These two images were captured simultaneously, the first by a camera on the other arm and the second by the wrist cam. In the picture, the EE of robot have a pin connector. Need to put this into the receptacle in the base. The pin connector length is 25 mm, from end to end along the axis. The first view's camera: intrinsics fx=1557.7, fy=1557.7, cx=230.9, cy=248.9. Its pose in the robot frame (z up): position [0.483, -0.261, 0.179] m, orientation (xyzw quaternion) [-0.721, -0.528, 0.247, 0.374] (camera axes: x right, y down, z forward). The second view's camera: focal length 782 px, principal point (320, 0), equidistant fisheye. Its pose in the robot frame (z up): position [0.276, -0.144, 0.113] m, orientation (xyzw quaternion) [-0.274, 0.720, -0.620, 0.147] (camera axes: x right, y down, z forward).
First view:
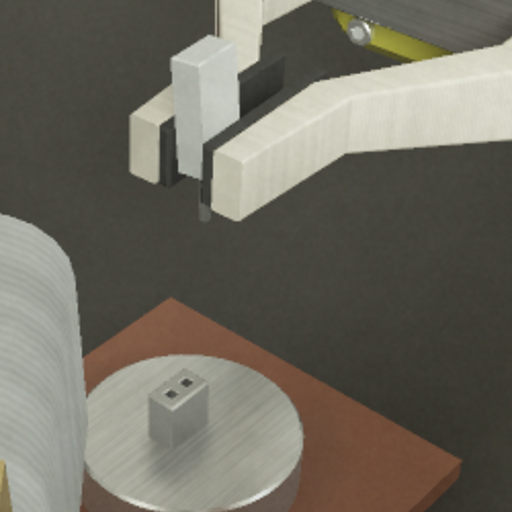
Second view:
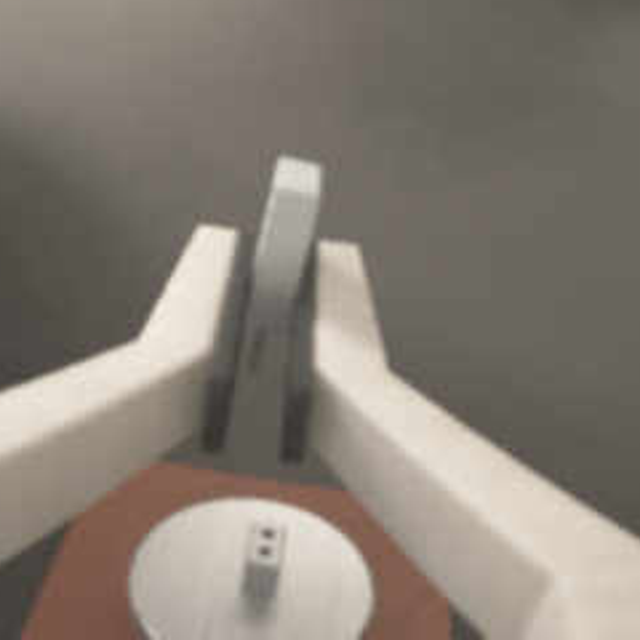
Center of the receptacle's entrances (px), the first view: (178, 387)
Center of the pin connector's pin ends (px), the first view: (213, 213)
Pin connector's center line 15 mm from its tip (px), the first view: (207, 116)
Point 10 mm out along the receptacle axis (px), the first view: (180, 336)
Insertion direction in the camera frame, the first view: [-0.04, 0.80, 0.60]
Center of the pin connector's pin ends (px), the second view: (252, 361)
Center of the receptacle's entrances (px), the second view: (266, 542)
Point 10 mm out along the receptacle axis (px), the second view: (273, 497)
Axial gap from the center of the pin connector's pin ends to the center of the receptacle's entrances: 34 mm
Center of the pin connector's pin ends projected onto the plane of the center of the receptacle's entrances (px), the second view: (232, 541)
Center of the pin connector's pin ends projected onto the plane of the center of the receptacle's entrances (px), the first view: (205, 398)
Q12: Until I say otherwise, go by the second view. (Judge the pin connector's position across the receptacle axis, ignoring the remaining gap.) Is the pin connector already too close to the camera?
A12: Yes
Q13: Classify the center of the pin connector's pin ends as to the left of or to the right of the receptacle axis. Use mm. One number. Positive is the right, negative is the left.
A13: -5
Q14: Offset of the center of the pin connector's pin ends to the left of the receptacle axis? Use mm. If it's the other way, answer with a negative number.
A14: +5
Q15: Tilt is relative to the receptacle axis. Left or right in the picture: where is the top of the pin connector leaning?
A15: Right
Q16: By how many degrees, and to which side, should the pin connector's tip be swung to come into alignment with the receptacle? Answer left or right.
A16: 5.8 degrees, right
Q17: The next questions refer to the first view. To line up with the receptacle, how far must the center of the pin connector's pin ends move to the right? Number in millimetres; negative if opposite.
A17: -4
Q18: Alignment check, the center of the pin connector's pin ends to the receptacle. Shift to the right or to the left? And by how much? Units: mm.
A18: Left, 4 mm
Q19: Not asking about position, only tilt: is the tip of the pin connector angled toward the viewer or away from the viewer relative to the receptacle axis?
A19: Toward
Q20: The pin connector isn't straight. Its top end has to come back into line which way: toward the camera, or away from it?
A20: toward
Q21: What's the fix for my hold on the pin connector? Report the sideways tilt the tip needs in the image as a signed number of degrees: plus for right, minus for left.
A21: -4.6°
